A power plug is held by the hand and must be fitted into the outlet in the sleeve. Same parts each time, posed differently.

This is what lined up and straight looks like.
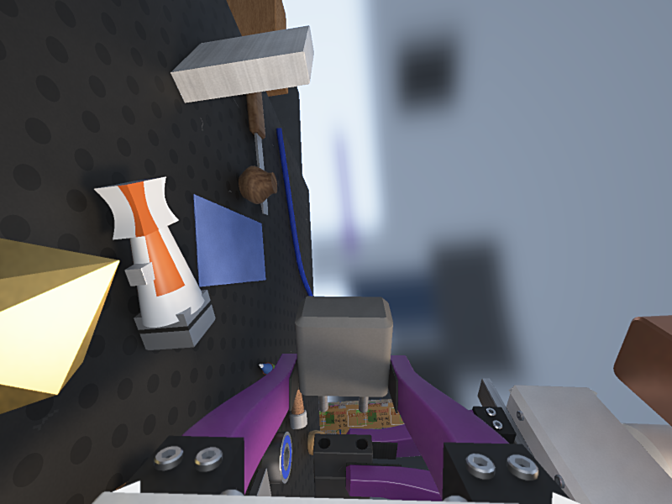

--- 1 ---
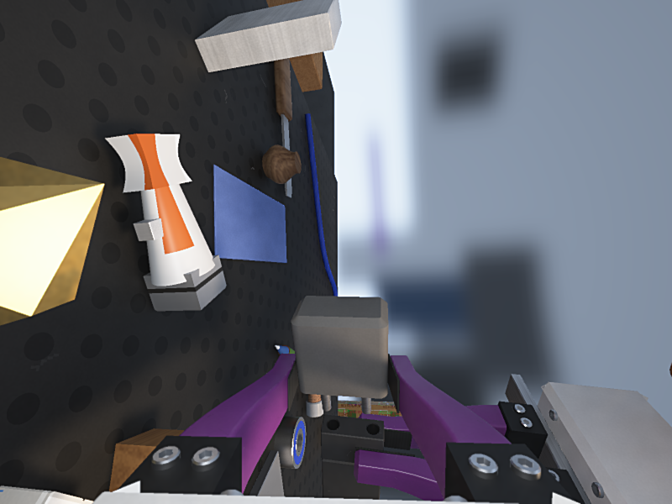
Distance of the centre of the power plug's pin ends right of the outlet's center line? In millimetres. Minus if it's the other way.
-3.2
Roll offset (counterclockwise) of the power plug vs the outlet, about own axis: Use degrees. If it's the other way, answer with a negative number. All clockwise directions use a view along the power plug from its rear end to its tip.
0
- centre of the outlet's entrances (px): (352, 426)
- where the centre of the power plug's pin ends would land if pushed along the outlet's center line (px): (346, 420)
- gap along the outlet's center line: 7.4 mm

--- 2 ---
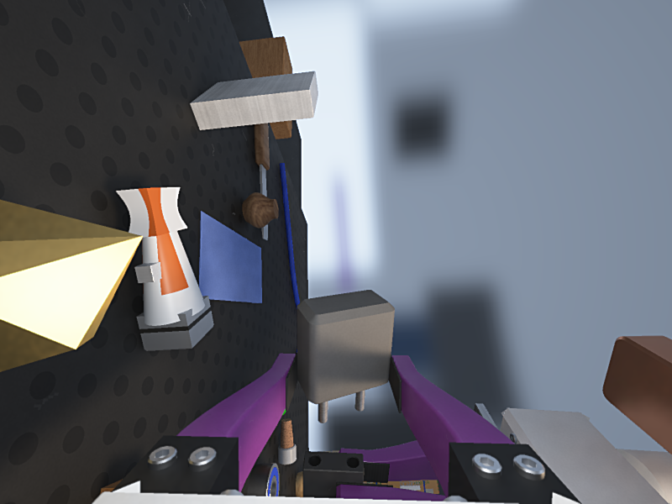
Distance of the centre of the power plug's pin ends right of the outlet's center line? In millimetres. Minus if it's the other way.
+2.9
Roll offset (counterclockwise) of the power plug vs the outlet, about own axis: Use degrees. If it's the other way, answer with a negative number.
+26
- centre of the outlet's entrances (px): (333, 461)
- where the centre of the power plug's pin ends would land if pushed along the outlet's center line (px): (339, 463)
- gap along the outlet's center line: 28.9 mm

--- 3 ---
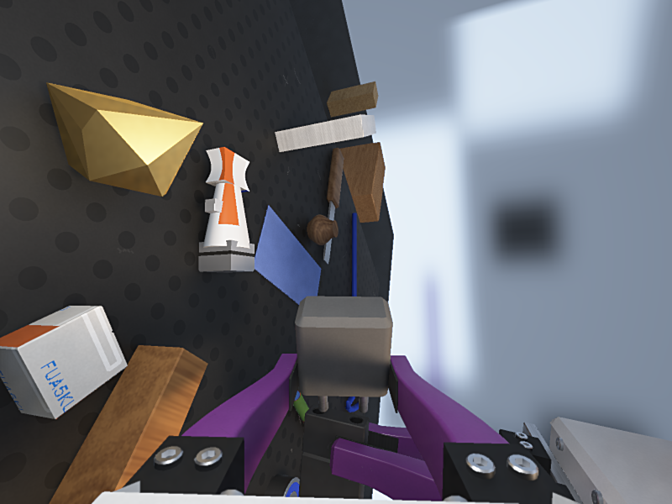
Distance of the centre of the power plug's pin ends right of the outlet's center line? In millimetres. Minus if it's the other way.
+2.6
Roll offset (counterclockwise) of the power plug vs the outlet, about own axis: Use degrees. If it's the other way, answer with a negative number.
+17
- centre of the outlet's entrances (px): (337, 415)
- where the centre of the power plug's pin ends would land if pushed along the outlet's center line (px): (342, 416)
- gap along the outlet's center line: 3.3 mm

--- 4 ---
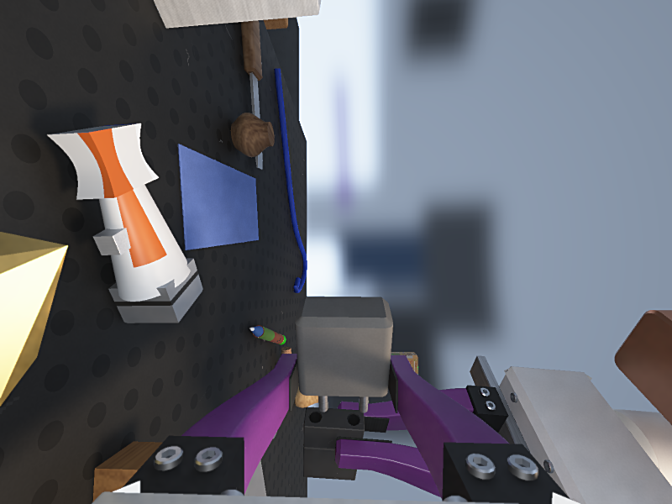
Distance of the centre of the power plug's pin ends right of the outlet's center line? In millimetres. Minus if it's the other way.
+3.7
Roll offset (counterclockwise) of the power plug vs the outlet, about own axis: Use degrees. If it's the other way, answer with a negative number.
0
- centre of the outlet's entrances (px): (334, 418)
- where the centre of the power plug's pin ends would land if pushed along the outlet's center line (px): (341, 421)
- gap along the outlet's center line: 9.5 mm
